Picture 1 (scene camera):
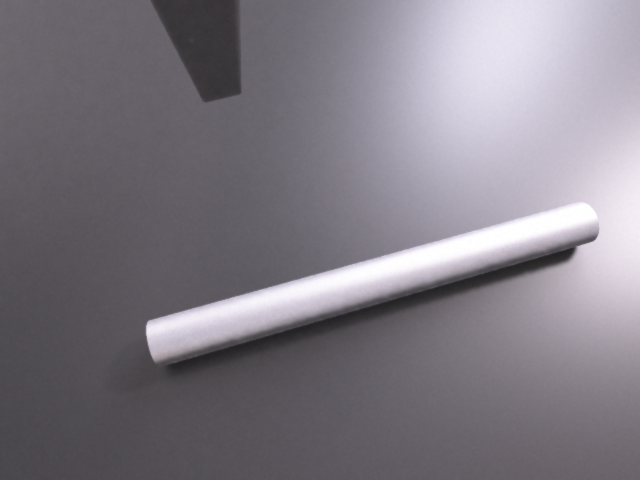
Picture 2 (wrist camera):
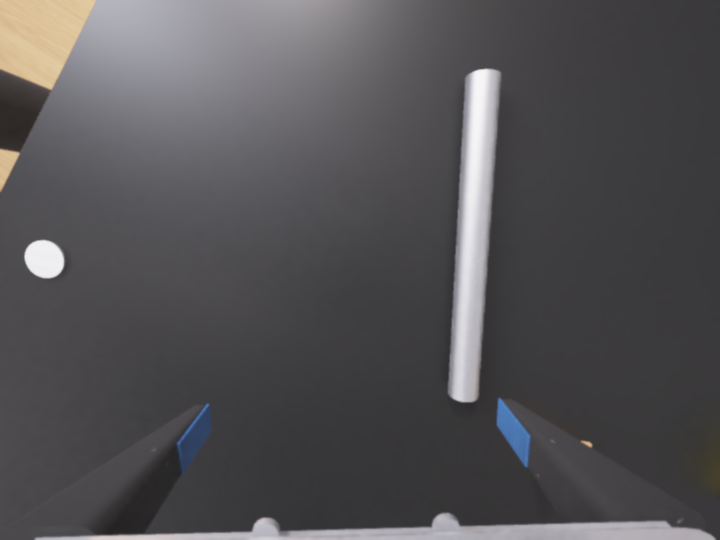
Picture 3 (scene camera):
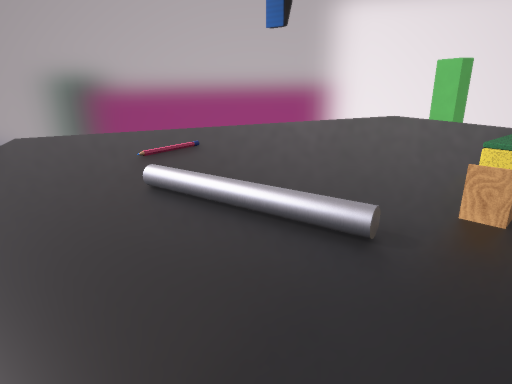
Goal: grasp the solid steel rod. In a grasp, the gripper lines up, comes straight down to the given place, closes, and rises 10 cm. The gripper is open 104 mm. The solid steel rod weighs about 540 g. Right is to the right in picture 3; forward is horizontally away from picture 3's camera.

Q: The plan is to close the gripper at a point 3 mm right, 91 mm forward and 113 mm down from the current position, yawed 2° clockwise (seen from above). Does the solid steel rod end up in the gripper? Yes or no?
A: Yes
